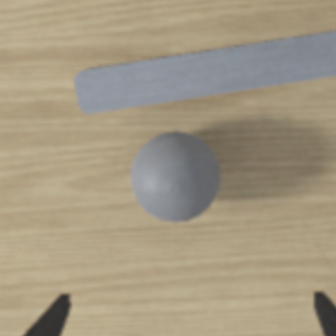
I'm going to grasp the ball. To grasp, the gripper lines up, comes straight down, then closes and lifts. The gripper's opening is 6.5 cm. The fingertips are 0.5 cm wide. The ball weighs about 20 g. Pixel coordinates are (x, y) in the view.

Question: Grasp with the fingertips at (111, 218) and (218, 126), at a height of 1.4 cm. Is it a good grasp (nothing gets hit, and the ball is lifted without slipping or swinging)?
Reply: Yes.
